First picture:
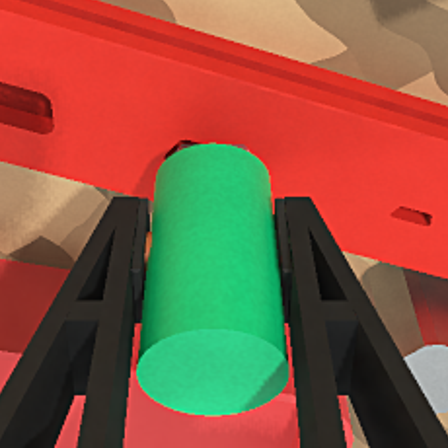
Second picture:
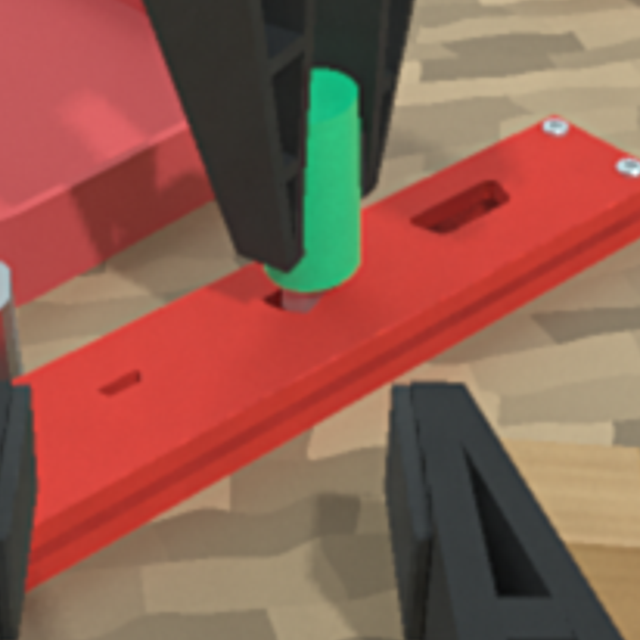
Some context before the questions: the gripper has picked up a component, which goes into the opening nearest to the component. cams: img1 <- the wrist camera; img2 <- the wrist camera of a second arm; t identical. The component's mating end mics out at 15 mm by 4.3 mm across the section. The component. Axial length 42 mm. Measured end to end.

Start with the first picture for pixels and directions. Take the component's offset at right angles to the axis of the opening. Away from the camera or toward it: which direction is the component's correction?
Away from the camera.
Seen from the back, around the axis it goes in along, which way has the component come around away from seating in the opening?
Counterclockwise
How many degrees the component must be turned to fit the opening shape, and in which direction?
19° clockwise
